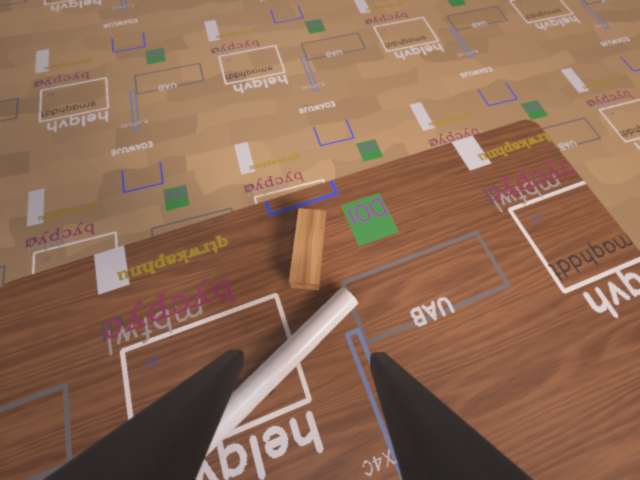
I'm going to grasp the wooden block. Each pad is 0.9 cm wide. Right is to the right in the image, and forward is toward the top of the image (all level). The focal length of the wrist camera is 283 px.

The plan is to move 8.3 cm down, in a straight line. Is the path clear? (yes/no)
yes

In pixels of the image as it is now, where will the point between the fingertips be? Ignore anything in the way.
(309, 354)

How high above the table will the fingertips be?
2.9 cm

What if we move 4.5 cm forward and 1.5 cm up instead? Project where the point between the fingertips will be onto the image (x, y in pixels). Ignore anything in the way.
(307, 248)

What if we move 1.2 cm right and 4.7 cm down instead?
(329, 356)

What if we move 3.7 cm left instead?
(219, 360)

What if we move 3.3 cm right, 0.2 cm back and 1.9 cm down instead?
(377, 361)

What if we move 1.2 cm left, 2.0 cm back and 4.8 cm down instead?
(286, 395)

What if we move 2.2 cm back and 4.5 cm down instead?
(308, 399)

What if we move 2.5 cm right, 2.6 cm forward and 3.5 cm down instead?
(353, 307)

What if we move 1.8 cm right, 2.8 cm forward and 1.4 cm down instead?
(344, 297)
